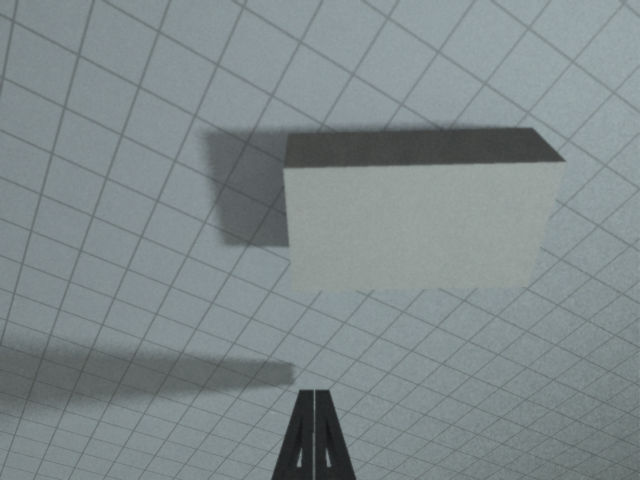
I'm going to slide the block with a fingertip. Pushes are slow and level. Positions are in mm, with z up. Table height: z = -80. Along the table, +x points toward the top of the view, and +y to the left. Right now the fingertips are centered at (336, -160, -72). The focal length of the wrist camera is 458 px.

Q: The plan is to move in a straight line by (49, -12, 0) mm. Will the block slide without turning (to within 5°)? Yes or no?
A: No
